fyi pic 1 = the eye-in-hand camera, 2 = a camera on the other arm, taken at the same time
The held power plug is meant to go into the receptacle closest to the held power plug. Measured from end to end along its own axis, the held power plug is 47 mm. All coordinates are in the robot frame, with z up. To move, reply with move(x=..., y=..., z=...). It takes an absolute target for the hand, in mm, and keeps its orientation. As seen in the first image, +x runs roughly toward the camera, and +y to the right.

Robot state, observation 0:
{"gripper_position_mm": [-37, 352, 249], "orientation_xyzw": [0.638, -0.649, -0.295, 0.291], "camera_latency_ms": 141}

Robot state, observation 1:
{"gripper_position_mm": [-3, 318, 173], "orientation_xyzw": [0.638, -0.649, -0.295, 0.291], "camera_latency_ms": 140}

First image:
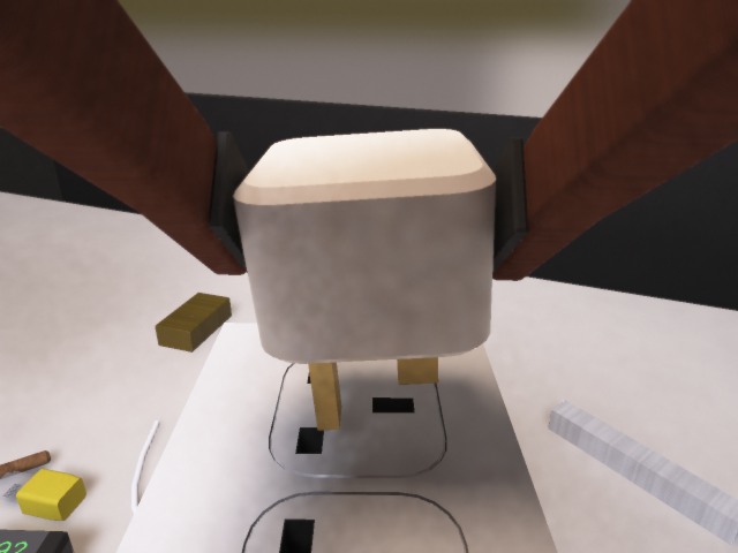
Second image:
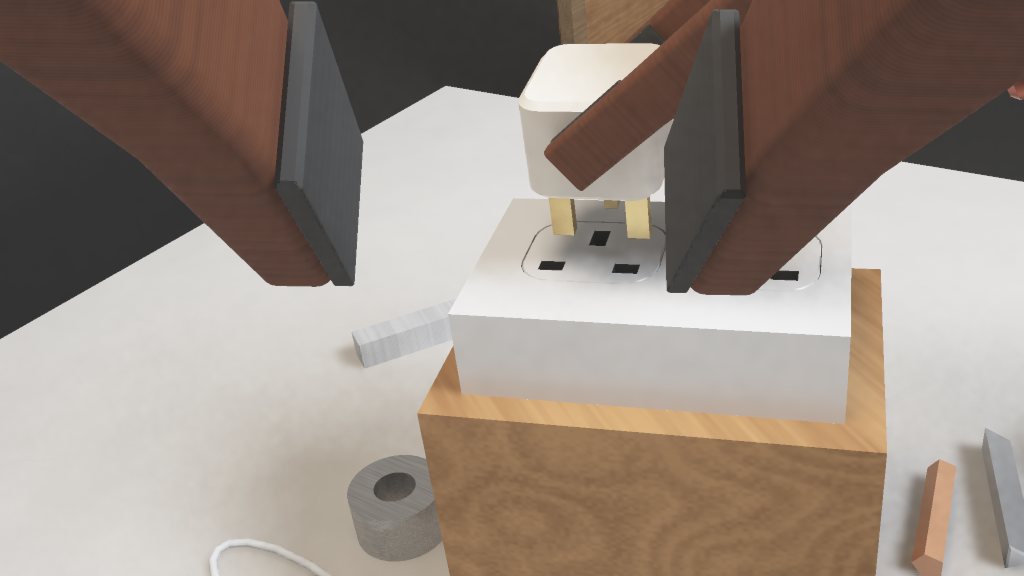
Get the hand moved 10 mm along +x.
move(x=7, y=318, z=173)
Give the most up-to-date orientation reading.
[0.638, -0.649, -0.295, 0.291]
